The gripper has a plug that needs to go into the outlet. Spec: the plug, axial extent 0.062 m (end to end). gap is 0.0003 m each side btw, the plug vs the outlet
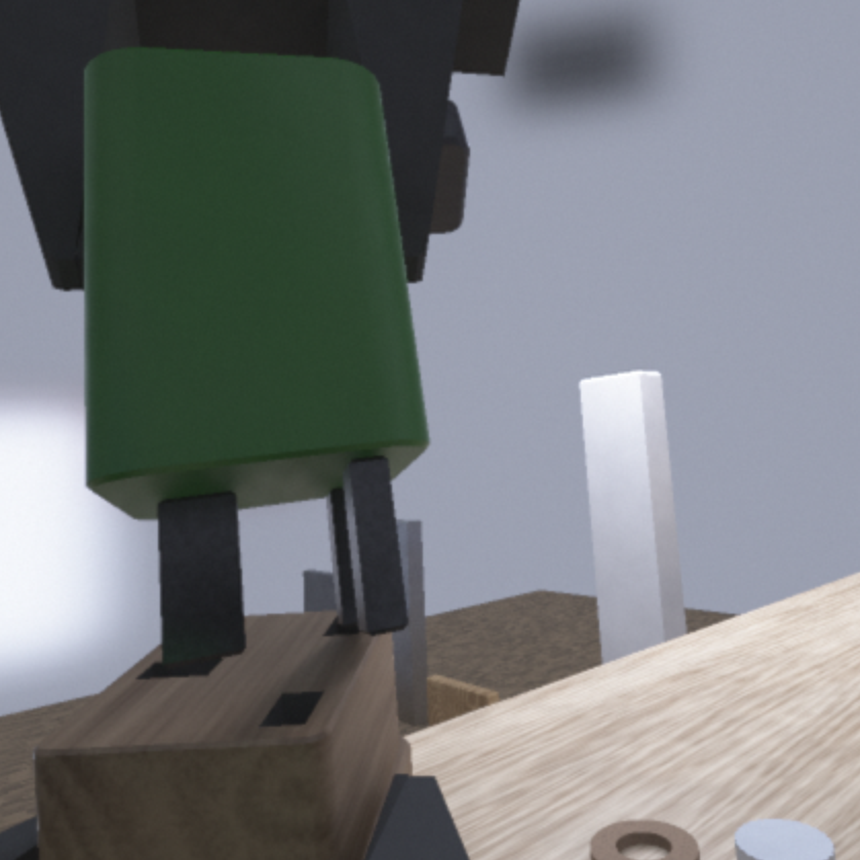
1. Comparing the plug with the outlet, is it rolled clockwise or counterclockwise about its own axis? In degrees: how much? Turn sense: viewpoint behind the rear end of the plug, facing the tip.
22 degrees counterclockwise
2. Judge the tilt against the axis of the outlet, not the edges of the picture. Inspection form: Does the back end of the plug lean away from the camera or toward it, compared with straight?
The back end leans 17° away from the camera.
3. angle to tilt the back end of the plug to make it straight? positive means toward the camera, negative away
+17°
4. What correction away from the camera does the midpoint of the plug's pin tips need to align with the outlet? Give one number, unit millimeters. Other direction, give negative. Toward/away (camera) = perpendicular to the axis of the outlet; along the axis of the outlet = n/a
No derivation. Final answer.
8.4
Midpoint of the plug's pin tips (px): [280, 645]
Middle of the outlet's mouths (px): [243, 665]
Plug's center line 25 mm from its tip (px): [263, 419]
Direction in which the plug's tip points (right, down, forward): [0.17, 0.94, -0.29]
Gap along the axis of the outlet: 4.5 mm
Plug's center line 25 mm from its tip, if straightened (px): [265, 413]
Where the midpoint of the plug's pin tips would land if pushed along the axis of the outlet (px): [283, 687]
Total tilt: 17 degrees
